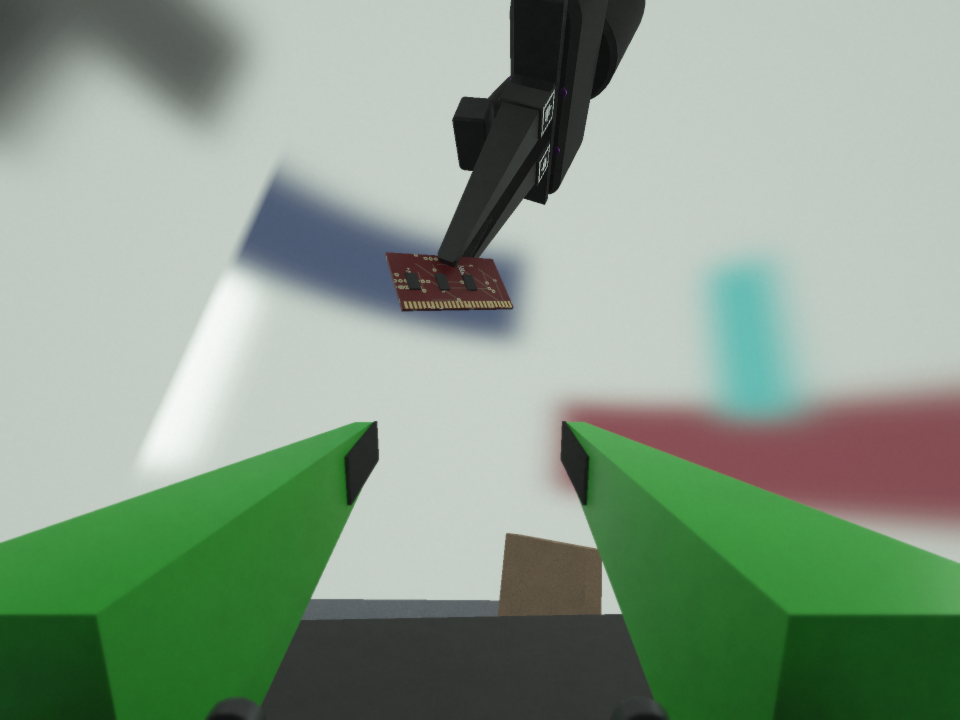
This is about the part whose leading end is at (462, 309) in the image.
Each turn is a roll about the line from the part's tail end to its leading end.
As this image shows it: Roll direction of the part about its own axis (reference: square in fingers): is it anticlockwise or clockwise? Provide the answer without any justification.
Clockwise
